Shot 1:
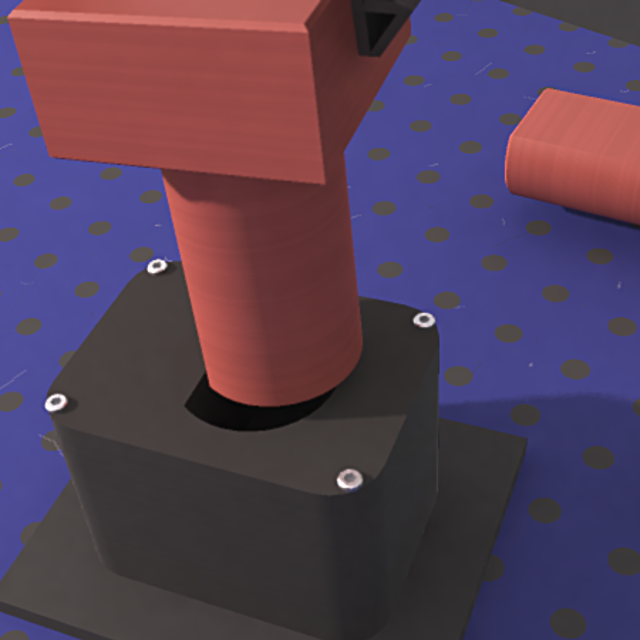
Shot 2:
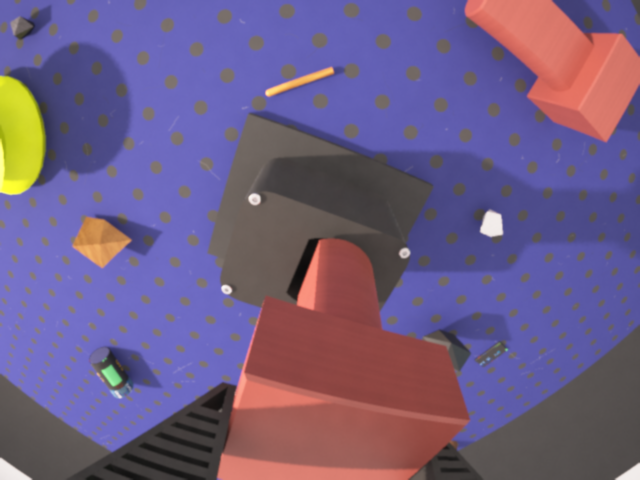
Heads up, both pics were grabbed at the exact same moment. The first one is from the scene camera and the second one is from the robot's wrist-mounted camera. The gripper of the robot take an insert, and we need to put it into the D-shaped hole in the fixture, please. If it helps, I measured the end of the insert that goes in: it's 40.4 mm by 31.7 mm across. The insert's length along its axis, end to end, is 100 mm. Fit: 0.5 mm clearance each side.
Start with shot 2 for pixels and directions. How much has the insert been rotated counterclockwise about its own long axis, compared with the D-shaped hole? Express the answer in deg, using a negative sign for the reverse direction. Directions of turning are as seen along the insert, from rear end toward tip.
2
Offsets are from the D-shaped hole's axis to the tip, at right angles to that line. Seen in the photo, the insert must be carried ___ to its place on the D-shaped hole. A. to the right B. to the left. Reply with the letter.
B
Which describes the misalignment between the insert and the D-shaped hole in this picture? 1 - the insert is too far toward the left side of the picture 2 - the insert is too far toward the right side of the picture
2
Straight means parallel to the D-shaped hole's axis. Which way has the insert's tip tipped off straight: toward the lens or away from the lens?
Away from the lens, by 2°.
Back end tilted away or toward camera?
toward
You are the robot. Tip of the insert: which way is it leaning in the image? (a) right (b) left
a
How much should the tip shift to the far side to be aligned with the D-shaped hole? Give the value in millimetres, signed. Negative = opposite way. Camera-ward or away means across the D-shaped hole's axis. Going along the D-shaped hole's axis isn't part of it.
2.2
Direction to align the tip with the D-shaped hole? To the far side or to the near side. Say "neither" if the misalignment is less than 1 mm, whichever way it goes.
far side
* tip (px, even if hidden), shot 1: [280, 350]
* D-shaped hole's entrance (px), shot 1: [257, 368]
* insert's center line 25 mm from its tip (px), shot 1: [266, 270]
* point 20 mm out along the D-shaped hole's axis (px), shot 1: [248, 307]
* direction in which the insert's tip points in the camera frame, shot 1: [0.13, 0.74, 0.66]
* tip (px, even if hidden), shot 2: [331, 274]
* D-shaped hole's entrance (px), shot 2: [319, 274]
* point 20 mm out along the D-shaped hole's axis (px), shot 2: [319, 298]
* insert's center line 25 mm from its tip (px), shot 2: [330, 305]
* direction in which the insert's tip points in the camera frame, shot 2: [0.04, -0.44, 0.90]
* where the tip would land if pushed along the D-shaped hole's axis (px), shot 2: [331, 270]
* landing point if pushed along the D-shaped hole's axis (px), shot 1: [281, 361]
